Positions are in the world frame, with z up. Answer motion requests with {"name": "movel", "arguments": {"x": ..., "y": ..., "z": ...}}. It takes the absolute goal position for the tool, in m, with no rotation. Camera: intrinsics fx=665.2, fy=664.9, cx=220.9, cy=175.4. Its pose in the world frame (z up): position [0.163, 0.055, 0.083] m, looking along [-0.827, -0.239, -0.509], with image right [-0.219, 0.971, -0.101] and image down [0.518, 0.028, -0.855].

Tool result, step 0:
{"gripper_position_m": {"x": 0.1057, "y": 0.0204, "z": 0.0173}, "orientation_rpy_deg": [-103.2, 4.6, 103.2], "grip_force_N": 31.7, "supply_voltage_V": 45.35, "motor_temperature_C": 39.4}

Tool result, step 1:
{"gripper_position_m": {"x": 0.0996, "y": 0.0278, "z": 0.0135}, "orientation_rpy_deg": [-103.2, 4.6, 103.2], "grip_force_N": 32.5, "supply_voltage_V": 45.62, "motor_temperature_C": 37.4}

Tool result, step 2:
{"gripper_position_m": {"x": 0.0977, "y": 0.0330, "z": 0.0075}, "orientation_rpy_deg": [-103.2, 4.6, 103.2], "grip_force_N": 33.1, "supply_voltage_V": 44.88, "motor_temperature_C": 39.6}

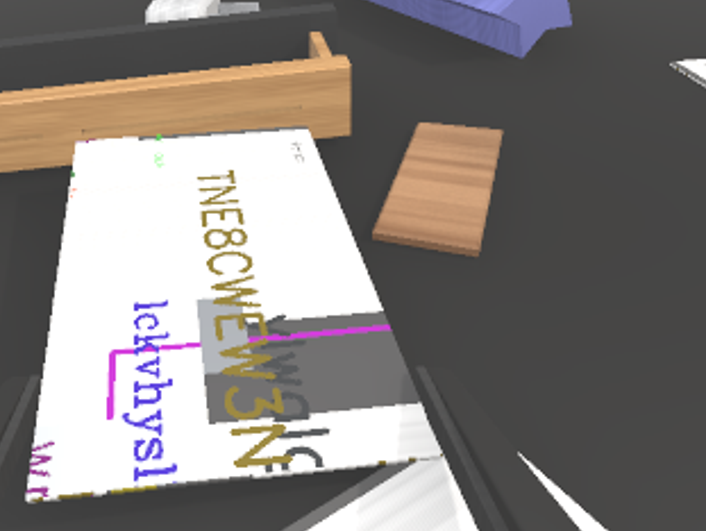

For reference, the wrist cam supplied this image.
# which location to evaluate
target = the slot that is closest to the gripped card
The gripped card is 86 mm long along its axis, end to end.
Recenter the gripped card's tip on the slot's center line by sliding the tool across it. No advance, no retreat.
{"name": "movel", "arguments": {"x": 0.0978, "y": 0.0326, "z": 0.0064}}

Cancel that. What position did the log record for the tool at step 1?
{"x": 0.0996, "y": 0.0278, "z": 0.0135}

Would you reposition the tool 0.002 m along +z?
{"name": "movel", "arguments": {"x": 0.0977, "y": 0.0330, "z": 0.0095}}
